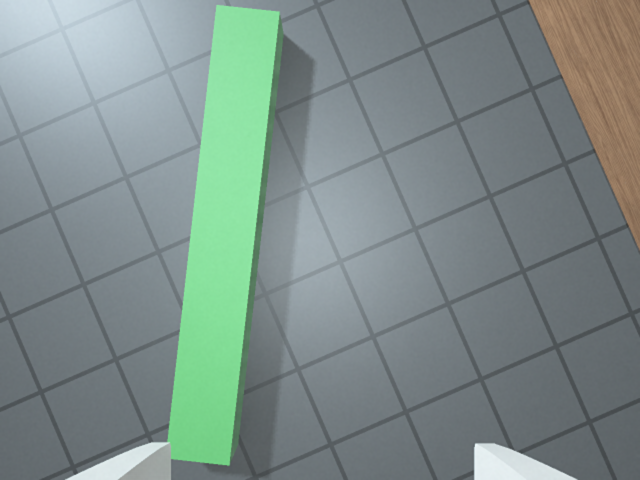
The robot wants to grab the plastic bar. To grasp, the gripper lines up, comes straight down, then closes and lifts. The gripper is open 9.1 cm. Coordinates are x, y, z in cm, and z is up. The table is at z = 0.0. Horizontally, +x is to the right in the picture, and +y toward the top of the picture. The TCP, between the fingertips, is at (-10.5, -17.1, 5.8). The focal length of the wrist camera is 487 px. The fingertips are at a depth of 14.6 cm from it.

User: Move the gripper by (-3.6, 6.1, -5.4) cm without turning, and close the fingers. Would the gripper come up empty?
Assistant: No
